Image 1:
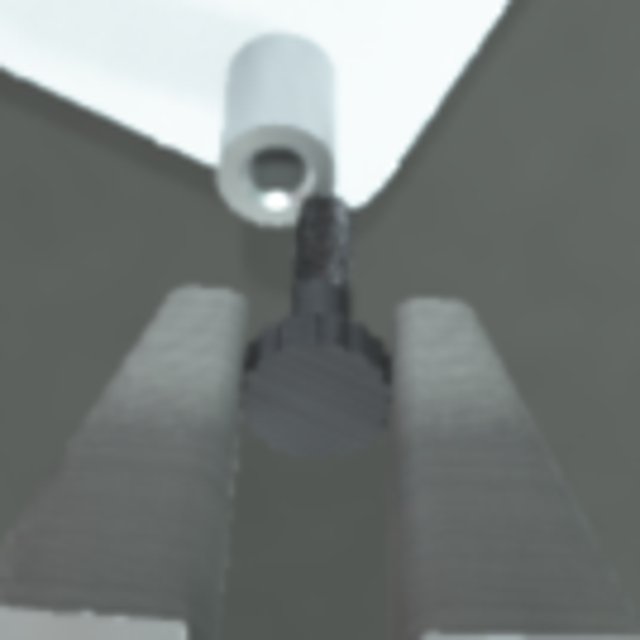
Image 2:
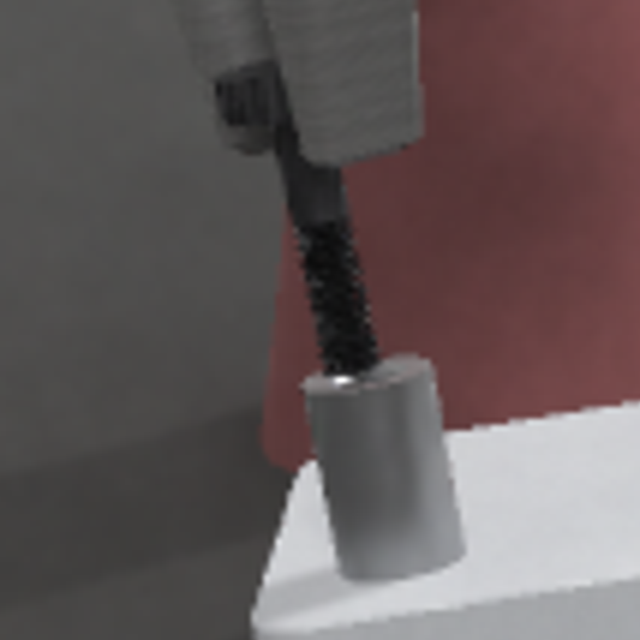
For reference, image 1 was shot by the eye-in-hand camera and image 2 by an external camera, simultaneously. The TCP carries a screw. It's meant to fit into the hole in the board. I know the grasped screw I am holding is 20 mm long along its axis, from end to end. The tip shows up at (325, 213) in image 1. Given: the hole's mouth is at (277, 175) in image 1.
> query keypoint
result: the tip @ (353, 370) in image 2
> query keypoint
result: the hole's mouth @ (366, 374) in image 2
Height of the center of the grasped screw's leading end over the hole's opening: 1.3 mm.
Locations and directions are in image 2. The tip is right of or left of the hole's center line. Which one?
left
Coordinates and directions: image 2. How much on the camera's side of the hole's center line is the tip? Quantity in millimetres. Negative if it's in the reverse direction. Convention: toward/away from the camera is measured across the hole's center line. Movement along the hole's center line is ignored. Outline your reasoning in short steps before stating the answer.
Image 2: tip at (353, 370), hole at (366, 374)
Image 1: tip at (325, 213), hole at (277, 175)
Let g be the gap along the axis, d the offset away from image 2's camera, and s the offset to the right in image 2
s ≈ -0.8 mm
In image 2 it looks 0.4 mm out along the axis: 0.98 g + 0.21 d = 0.4
In image 1 it looks 3.5 mm across the axis (right is positive): -0.94 d + 0.34 s = 3.5
Solving: g = 1.3 mm, d = -4.0 mm
Answer: 4.0
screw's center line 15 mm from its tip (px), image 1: (318, 350)
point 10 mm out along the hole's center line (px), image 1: (272, 260)
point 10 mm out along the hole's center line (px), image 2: (337, 225)
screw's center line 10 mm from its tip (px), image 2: (321, 219)
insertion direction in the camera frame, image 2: [0.15, 0.94, 0.30]
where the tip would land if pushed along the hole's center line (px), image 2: (357, 390)
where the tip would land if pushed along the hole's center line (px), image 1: (325, 203)
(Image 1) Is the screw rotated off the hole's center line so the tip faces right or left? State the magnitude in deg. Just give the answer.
1° right
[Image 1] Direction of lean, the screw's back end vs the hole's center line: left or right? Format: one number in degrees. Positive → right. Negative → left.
-1
